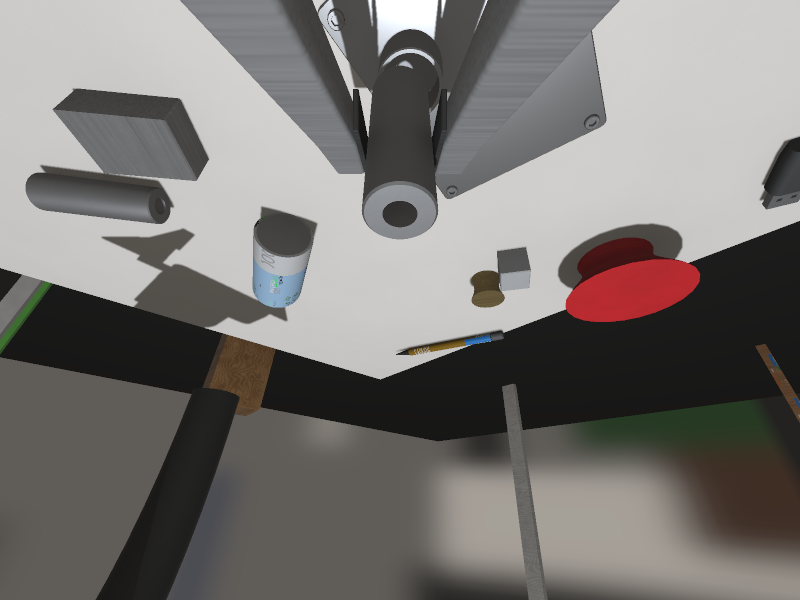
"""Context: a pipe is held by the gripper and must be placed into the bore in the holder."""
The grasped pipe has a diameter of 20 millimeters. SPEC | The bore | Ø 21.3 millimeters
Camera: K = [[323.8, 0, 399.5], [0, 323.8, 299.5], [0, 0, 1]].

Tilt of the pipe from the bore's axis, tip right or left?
left

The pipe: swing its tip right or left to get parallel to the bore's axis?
right

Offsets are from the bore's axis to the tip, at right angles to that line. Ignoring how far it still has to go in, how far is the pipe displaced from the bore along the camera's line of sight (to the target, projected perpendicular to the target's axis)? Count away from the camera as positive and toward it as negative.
+1.5 mm

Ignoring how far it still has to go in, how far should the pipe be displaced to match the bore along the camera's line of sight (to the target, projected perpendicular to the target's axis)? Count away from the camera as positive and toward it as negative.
-1.5 mm

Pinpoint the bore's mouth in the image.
[409, 87]

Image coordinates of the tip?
[399, 97]

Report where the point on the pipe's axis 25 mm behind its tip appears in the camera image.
[399, 138]

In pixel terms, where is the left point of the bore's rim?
[380, 84]

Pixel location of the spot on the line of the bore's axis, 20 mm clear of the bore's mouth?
[408, 117]

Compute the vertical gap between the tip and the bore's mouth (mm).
4.5

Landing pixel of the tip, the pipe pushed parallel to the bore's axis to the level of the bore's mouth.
[400, 91]

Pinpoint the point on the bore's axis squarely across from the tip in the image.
[409, 93]
